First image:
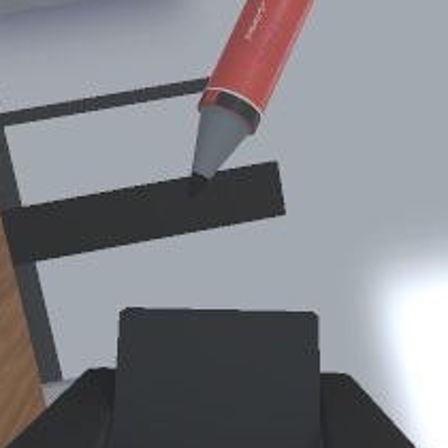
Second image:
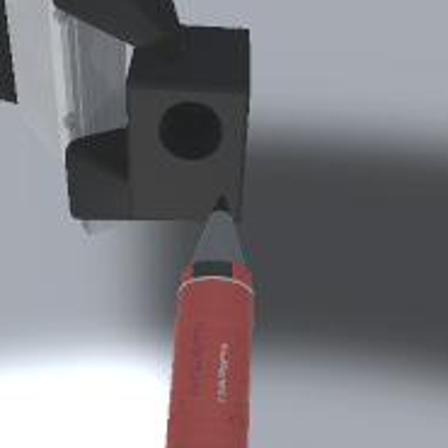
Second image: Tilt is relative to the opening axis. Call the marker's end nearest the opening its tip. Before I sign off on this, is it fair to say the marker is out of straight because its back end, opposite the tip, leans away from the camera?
Yes
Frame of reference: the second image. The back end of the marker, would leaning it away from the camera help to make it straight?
No
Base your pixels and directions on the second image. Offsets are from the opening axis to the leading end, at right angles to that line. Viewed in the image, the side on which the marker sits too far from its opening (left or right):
Right
